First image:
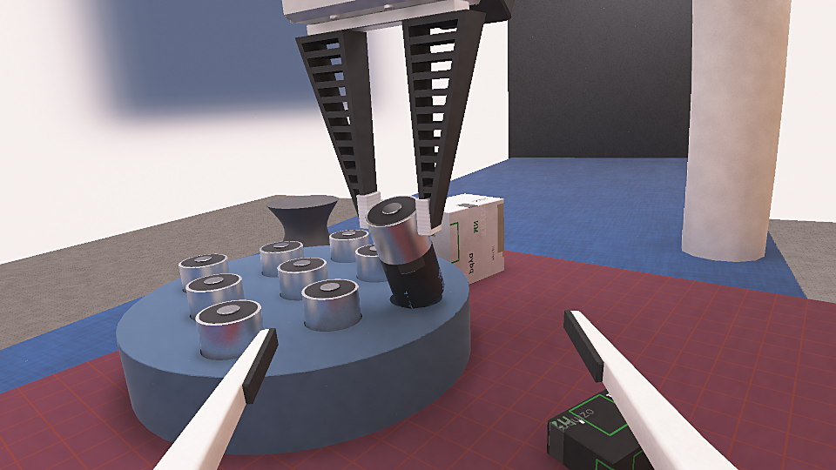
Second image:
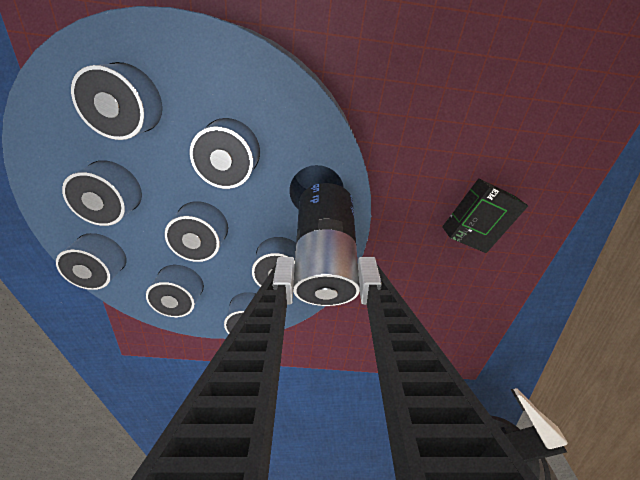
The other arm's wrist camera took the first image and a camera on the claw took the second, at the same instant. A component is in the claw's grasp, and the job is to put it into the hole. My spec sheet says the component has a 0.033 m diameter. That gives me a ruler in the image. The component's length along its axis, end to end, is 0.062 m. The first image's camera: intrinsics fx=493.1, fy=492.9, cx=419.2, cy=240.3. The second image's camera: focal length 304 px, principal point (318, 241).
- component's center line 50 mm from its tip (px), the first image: (397, 225)
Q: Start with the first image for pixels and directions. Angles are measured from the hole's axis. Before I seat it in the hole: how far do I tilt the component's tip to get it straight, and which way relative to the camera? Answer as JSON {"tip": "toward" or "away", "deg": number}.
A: {"tip": "toward", "deg": 17}
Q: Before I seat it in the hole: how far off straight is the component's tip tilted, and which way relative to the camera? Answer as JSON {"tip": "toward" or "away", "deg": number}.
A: {"tip": "away", "deg": 17}
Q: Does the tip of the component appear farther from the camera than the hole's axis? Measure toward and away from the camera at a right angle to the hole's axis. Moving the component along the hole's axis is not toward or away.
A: no
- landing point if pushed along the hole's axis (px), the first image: (419, 301)
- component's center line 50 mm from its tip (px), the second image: (326, 273)
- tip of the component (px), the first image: (419, 290)
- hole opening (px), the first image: (416, 297)
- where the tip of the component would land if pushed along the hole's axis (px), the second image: (325, 198)
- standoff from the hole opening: 7.0 mm
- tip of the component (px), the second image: (325, 202)
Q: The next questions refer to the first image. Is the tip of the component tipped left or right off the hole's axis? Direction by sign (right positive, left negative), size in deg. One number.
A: 12
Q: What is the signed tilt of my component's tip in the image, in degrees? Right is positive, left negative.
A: 12°
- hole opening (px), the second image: (316, 191)
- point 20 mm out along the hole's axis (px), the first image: (414, 268)
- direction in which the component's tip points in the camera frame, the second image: [0.01, -0.80, 0.60]
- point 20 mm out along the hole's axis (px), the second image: (316, 205)
